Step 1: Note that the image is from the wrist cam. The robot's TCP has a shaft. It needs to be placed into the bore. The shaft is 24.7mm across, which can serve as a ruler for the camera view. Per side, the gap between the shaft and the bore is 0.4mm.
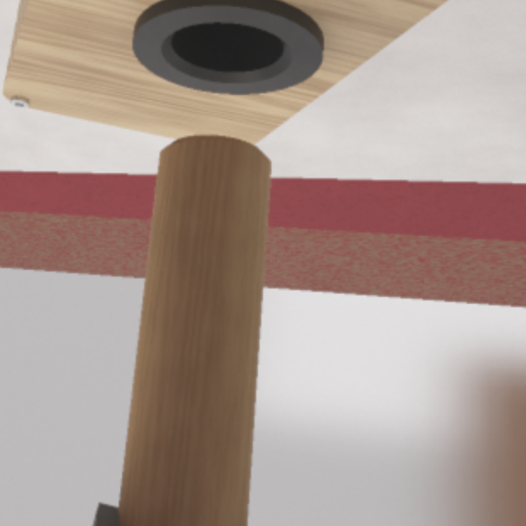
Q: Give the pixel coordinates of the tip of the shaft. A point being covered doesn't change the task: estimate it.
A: (215, 152)
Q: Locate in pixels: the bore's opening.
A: (226, 55)
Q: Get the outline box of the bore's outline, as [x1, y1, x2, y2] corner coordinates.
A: [170, 27, 283, 79]
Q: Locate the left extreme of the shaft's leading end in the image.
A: (169, 147)
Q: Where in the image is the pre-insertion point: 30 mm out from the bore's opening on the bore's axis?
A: (214, 181)
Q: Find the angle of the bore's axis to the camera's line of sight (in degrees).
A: 63
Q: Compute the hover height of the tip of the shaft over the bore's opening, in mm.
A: 22.0
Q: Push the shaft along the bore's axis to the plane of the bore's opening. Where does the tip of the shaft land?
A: (224, 62)
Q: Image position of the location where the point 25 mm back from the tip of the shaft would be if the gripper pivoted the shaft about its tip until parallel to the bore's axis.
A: (205, 263)
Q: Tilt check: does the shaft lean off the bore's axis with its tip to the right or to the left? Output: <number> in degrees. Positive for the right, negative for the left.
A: 0
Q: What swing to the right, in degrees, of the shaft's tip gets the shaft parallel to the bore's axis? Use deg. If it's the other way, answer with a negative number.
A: 0
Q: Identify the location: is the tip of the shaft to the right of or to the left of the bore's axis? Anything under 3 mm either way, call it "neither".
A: neither
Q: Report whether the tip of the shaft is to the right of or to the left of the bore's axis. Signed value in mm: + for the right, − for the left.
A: -0.3
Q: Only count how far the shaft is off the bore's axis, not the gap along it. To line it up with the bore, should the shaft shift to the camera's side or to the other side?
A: the camera's side
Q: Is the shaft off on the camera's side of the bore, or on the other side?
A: the other side
